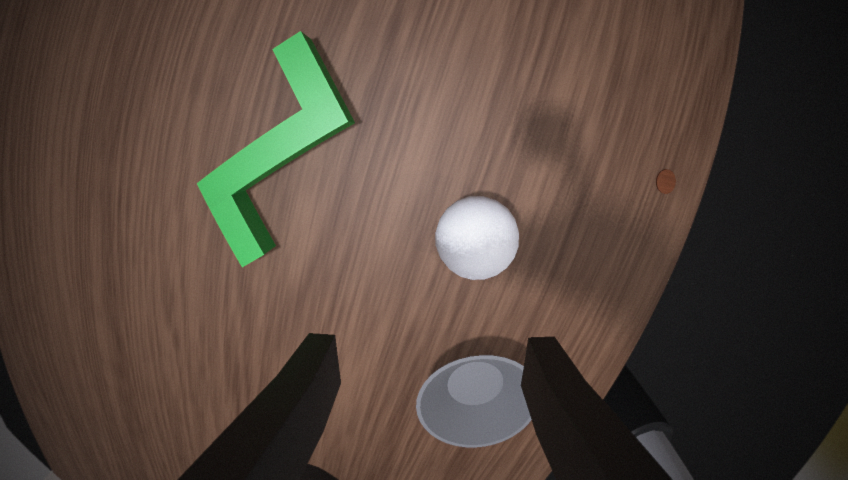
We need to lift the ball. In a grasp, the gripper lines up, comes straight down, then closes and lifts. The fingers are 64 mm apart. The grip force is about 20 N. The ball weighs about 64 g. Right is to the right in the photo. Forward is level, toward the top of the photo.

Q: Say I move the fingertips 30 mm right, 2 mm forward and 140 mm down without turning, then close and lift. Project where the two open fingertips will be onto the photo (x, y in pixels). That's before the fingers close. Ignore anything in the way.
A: (430, 243) and (521, 244)

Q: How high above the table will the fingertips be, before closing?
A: 34 mm

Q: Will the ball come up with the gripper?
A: Yes

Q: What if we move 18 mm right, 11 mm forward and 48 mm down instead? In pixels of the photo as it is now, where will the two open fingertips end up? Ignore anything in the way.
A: (401, 279) and (542, 280)

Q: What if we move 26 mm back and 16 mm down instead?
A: (354, 389) and (508, 391)
